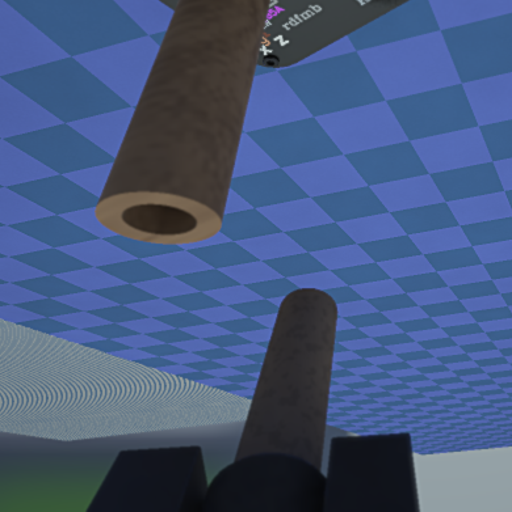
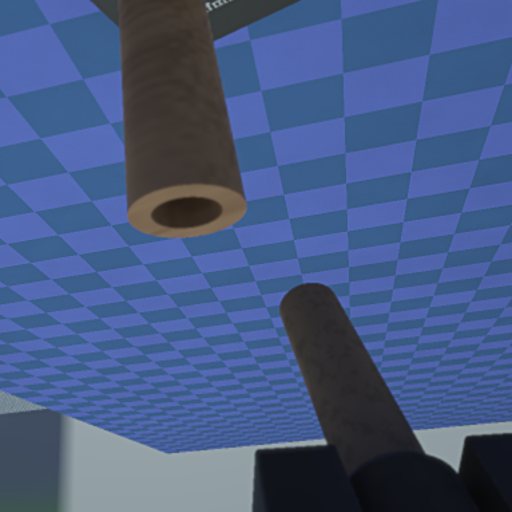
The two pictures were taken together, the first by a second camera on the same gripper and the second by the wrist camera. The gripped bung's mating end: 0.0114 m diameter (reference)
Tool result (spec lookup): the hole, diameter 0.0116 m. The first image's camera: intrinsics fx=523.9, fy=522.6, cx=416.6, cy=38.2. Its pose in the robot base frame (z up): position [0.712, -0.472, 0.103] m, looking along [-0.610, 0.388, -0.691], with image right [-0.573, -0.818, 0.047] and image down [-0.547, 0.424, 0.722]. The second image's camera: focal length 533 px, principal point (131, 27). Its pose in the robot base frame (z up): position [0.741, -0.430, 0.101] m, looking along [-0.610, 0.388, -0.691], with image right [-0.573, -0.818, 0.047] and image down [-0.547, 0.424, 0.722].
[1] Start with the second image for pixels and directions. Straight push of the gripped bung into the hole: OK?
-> Not yet. Swing the gripped bung's rear end 7° to the left and 29° further from the camera, pivoting on its tip. Move the gripped bung 17.0 mm to the left and 24.7 mm nearer to the camera. Then guide it straight in.
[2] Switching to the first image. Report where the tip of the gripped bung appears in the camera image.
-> (308, 311)
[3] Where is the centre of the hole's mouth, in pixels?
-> (160, 220)
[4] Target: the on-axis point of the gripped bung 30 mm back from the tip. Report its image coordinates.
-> (271, 495)
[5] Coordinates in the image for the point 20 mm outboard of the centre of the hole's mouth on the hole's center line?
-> (117, 358)
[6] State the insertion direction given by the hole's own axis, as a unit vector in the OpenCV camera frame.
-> [-0.05, -0.72, 0.69]
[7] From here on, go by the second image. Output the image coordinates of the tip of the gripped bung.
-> (308, 307)
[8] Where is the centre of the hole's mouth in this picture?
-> (186, 213)
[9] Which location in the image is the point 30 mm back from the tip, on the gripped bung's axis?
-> (395, 494)
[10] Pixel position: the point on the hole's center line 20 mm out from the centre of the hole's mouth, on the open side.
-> (204, 355)
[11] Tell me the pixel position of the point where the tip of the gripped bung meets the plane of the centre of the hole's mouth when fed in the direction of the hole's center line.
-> (295, 254)
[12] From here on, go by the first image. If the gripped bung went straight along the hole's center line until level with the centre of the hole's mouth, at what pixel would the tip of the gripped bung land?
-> (313, 260)
